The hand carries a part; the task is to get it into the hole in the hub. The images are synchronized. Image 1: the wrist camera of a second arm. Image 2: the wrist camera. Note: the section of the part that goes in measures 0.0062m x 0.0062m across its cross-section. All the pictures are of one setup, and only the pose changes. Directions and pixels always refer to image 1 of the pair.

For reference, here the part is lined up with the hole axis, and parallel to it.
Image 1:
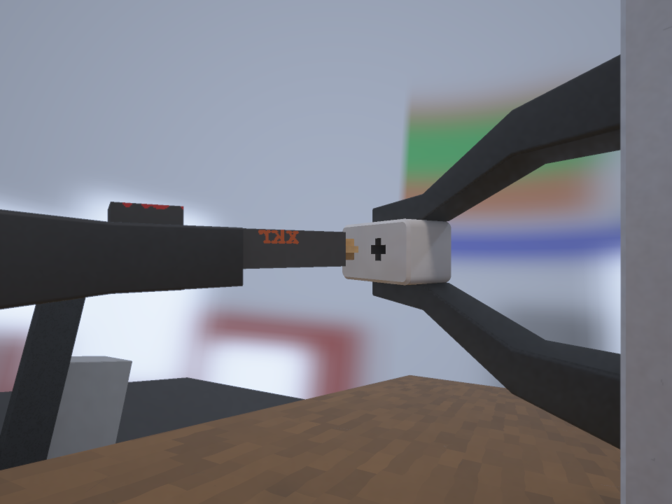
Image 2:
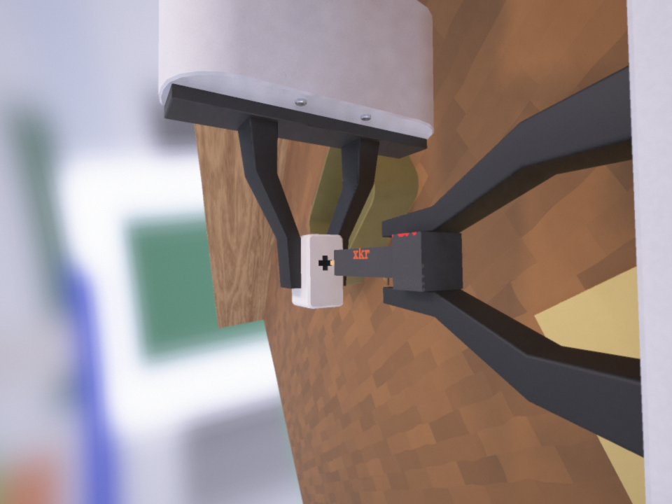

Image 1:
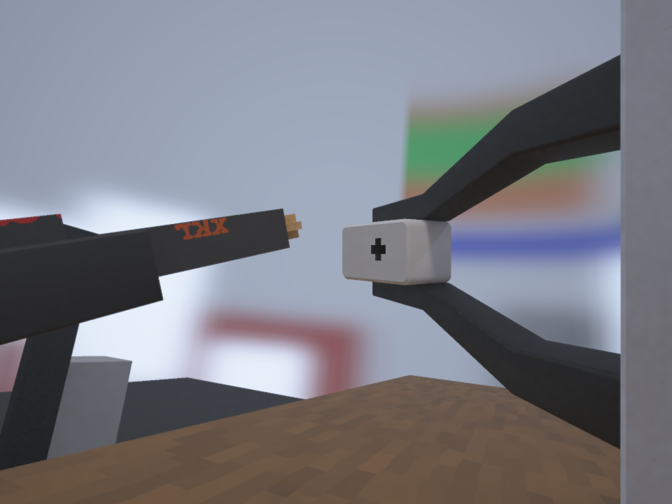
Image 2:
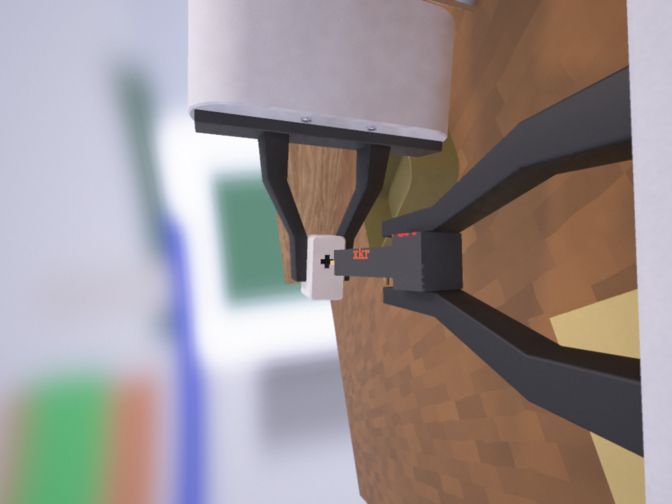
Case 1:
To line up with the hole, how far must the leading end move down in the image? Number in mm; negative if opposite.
6.2

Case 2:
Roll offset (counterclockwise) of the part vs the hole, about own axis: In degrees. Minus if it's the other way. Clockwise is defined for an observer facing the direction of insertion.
0

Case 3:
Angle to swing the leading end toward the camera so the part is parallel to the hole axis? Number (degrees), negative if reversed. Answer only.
8

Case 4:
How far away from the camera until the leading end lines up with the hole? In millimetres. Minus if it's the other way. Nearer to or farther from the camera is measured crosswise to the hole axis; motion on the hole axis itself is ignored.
2.7

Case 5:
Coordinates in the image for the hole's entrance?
(378, 249)

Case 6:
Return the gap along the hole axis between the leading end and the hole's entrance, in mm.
30.5

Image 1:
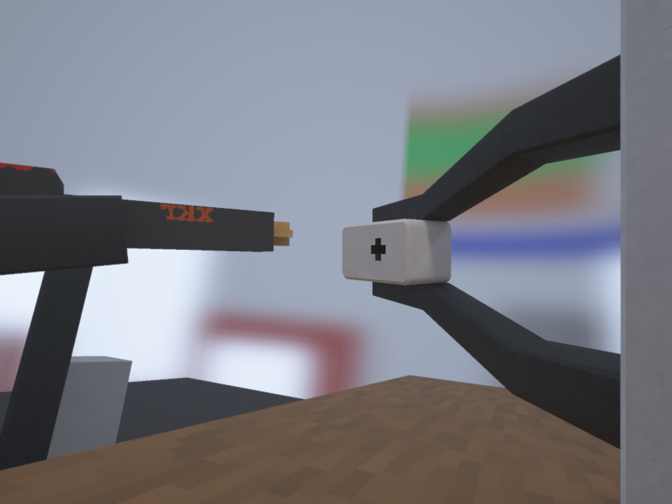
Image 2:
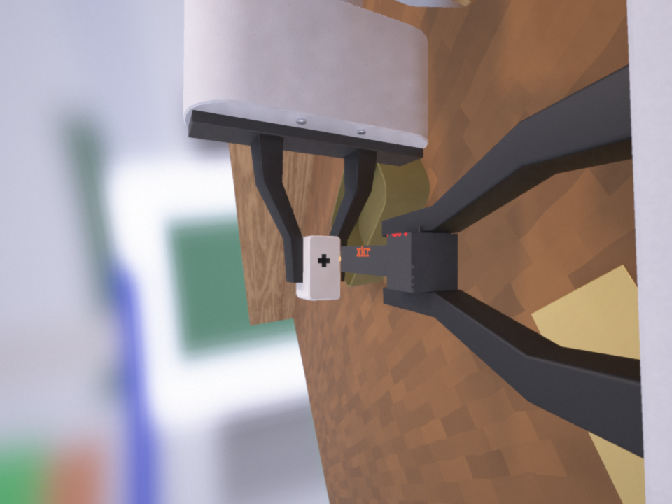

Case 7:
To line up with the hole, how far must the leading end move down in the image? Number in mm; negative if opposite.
3.9

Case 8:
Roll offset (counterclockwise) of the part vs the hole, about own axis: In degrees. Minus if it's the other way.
1

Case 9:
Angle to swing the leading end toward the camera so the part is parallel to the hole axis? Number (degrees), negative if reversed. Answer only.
-2

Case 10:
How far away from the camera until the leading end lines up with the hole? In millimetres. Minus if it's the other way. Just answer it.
0.5

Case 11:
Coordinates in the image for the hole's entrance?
(378, 249)

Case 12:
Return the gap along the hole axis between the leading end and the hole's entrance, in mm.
31.3

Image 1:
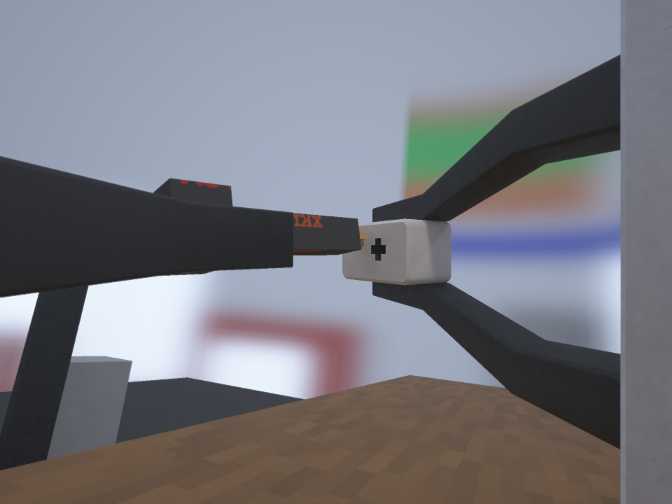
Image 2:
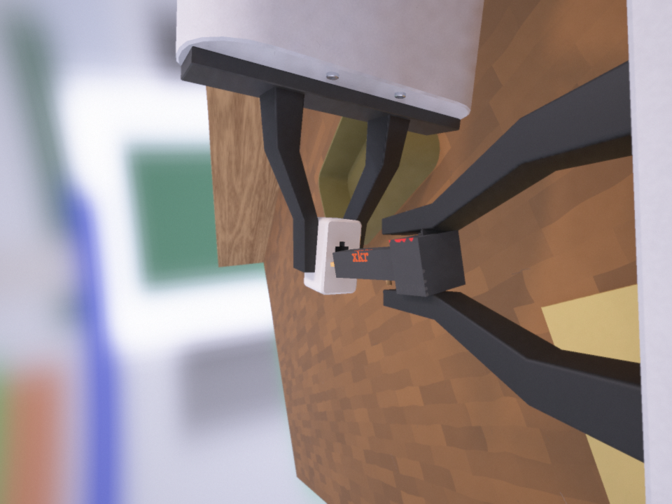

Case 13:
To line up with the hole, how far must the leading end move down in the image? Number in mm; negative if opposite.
3.6

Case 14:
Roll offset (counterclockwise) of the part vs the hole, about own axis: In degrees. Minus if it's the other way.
9

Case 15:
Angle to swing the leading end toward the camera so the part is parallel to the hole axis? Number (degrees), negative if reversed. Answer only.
10

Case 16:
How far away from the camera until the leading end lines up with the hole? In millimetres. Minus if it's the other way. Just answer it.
-6.0

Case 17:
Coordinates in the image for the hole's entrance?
(378, 249)

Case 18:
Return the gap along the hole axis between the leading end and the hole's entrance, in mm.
2.3

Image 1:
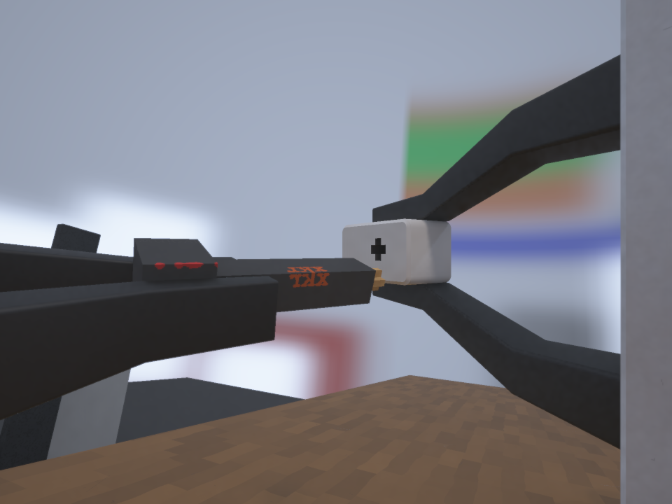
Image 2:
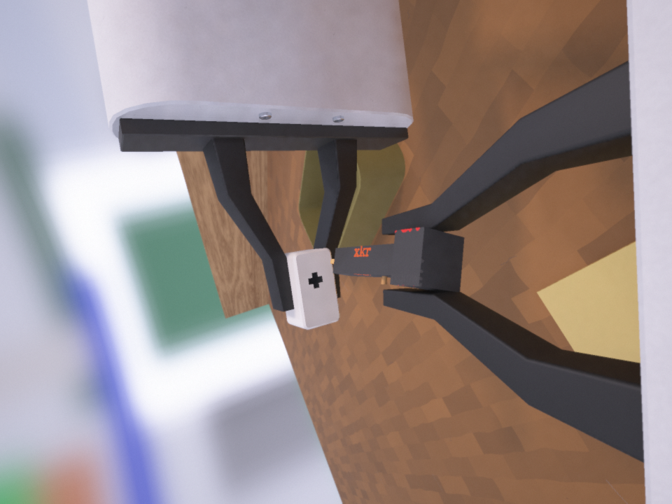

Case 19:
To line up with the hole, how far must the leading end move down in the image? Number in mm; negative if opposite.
-8.9

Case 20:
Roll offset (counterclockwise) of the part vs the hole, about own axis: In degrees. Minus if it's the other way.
-17

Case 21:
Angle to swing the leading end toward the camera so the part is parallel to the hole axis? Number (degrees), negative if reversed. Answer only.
0

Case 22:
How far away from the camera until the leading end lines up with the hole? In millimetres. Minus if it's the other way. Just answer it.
6.2

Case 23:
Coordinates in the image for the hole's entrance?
(378, 249)

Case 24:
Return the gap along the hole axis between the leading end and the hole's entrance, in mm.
5.4

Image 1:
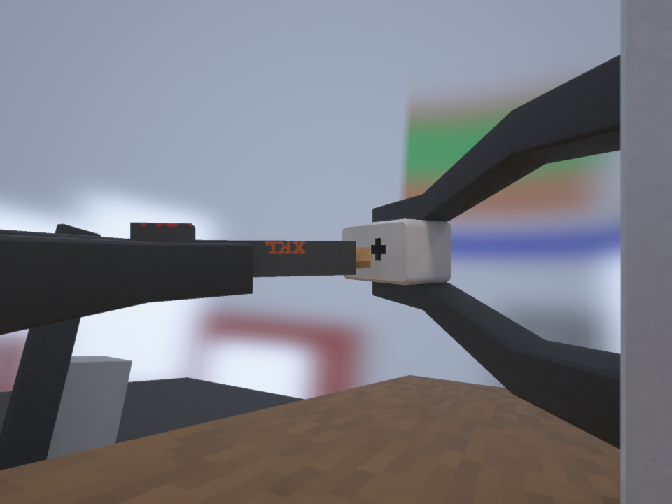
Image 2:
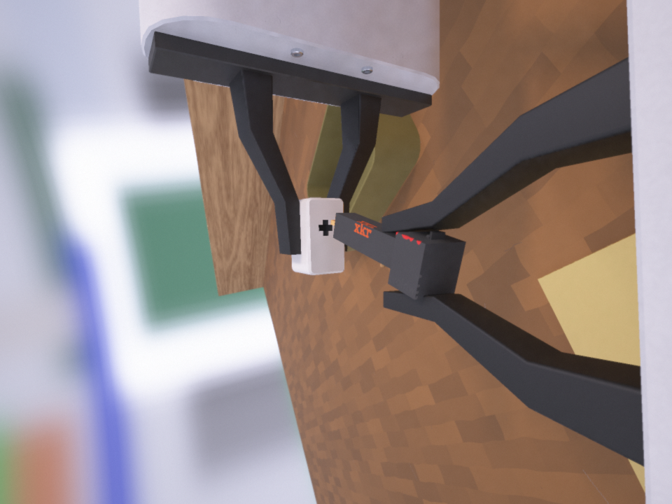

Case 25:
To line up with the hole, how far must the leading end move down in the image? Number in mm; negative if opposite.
-2.5

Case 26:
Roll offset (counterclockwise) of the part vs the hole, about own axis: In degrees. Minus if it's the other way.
0

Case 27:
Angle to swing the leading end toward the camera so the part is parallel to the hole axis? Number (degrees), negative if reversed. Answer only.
-16

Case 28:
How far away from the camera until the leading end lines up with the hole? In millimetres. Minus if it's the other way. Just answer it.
2.5

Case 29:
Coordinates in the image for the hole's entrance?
(378, 249)

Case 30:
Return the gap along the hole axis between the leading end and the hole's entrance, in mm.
5.5
